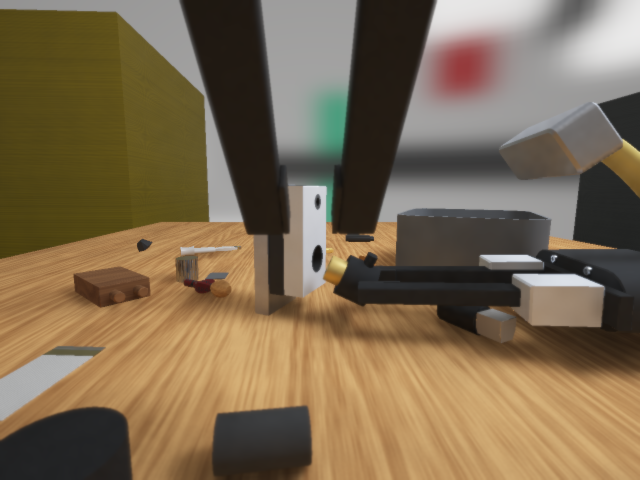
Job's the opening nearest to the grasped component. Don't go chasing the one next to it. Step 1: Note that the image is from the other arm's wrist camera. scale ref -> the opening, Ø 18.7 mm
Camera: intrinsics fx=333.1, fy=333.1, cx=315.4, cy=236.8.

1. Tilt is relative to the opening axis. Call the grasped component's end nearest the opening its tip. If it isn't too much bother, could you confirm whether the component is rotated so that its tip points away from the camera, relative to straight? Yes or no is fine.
No

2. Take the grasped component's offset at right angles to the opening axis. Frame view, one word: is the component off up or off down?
down

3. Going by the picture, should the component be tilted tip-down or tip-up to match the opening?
tip-down

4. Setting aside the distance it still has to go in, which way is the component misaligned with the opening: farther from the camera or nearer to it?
Nearer

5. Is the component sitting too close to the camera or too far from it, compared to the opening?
Too close

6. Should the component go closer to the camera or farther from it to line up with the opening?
Farther
